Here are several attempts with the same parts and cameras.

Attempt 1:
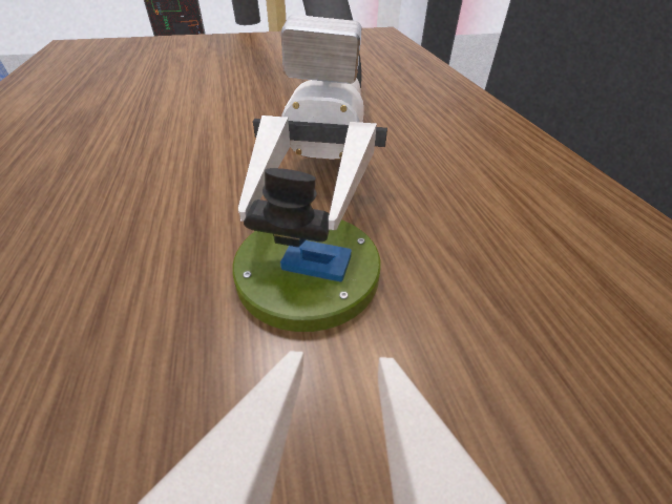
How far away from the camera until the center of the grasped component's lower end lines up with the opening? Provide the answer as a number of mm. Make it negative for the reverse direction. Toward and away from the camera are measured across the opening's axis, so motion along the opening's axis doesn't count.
-5.5

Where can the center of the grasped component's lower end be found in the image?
(288, 241)

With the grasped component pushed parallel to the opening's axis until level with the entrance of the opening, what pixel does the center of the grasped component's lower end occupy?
(289, 251)

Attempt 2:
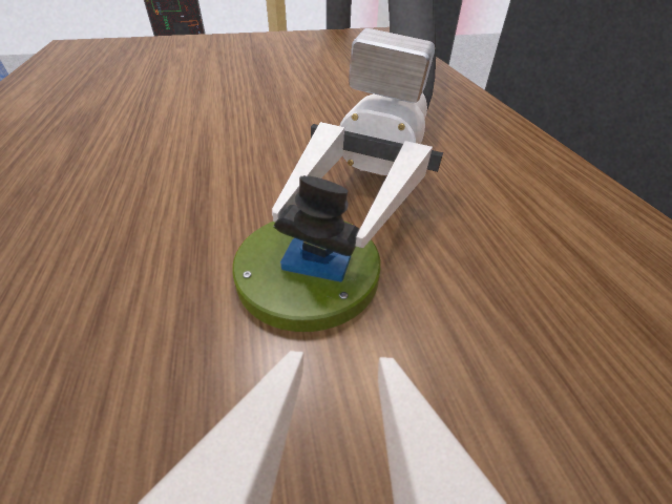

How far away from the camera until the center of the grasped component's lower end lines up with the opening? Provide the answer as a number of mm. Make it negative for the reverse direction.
-0.2

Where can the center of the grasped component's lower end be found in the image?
(316, 249)

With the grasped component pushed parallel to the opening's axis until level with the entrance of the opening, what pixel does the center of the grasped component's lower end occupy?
(316, 255)
